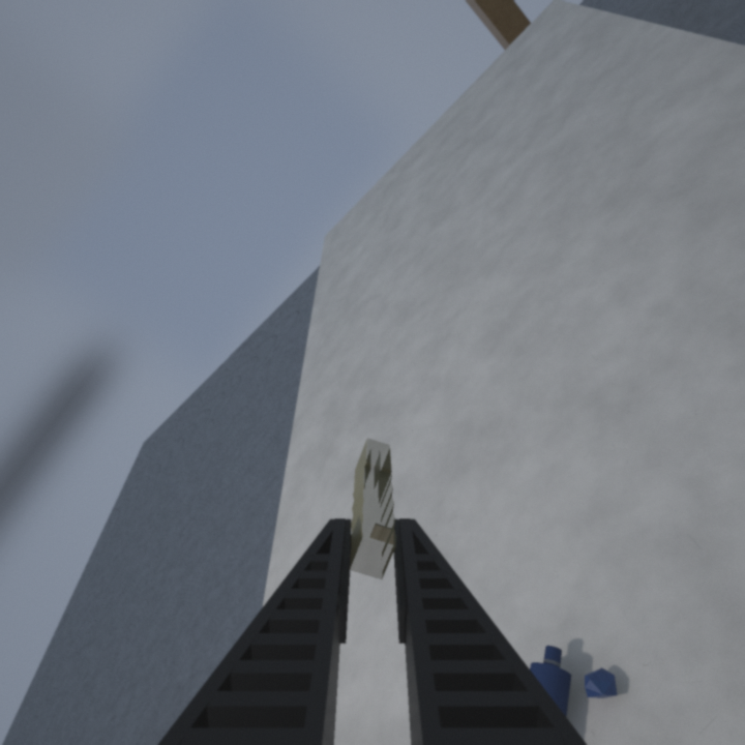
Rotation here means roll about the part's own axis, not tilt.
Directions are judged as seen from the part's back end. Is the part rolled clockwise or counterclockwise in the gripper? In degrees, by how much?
Clockwise, 19 degrees
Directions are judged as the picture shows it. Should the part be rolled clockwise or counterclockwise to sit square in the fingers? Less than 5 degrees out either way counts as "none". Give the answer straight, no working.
Counterclockwise
